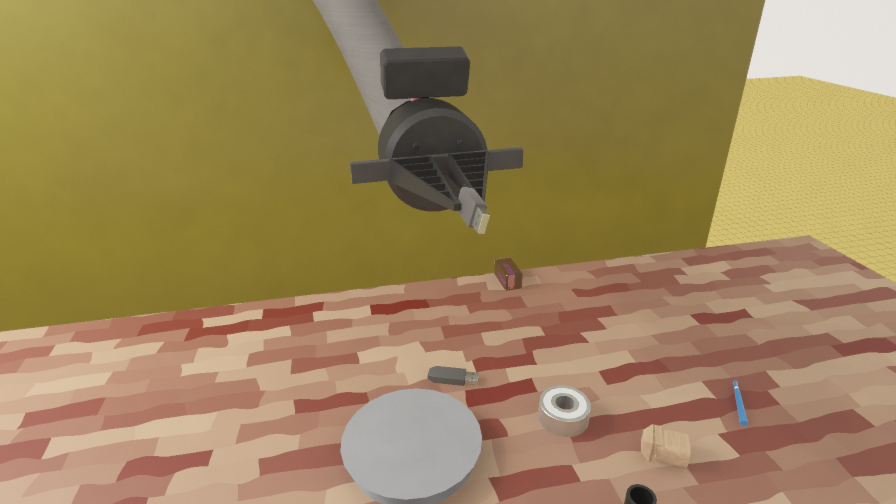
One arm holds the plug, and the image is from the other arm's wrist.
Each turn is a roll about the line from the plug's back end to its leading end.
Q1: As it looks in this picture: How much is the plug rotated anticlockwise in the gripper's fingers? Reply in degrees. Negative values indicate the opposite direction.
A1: -16
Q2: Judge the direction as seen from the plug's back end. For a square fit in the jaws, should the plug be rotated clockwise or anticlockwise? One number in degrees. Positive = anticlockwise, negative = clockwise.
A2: -16
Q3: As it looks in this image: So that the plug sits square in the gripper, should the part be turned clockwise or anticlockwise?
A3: anticlockwise
